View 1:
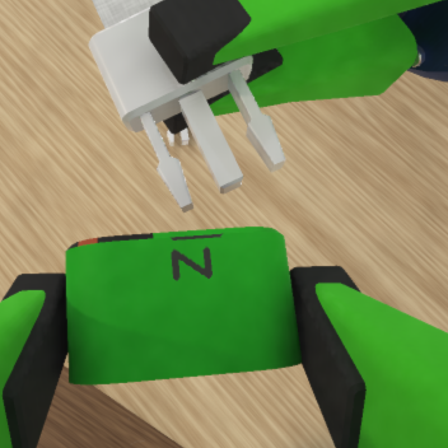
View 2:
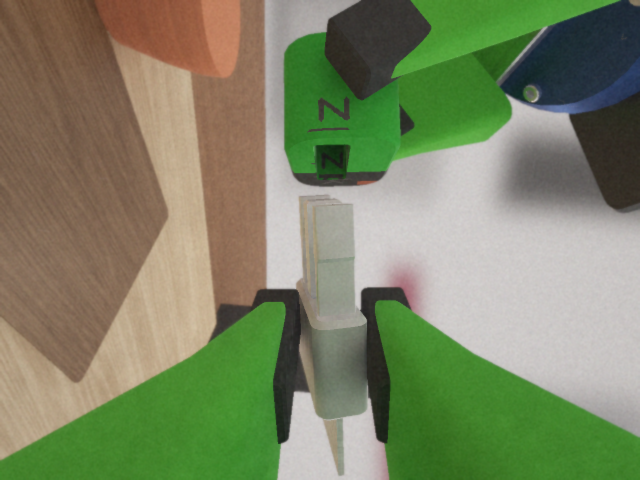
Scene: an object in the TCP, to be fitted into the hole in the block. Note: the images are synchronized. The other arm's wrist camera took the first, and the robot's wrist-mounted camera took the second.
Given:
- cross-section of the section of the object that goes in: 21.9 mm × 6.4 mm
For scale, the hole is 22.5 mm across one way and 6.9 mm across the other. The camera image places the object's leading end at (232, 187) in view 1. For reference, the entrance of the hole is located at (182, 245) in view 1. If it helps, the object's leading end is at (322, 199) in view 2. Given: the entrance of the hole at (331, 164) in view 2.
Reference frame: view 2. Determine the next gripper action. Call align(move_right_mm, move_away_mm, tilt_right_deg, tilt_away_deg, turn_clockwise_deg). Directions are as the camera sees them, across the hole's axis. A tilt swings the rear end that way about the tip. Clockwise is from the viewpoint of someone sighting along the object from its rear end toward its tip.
align(1.9, 10.0, -1, -19, -11)

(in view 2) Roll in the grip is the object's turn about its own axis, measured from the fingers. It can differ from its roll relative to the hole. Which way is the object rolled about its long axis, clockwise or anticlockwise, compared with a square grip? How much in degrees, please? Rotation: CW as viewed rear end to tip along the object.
Clockwise, 12°

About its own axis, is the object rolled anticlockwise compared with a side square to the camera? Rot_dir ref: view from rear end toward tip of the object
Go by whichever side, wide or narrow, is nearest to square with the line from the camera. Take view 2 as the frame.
No
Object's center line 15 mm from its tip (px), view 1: (197, 114)
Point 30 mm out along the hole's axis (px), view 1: (167, 82)
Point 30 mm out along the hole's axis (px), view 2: (334, 307)
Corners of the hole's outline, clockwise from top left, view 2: (312, 145), (351, 144), (345, 179), (317, 180)
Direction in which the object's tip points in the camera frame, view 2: [-0.04, -0.98, -0.21]
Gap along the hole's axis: 0.010 m
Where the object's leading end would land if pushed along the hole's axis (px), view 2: (321, 147)
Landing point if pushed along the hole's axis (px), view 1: (239, 242)

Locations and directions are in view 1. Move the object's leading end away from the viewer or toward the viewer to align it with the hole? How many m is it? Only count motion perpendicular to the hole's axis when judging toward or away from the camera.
Toward, 0.004 m

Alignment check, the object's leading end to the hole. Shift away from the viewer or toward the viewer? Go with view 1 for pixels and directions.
Toward
